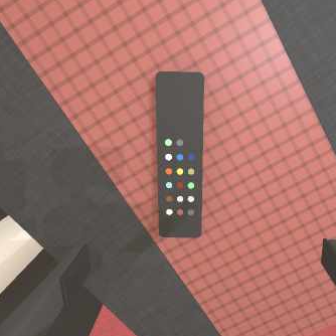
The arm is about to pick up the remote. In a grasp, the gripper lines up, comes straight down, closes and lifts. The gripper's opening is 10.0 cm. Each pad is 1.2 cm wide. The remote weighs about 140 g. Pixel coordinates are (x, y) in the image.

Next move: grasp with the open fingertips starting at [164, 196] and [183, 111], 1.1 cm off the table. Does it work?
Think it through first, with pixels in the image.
Way in: a finger hits the remote at [187, 113].
Answer: No
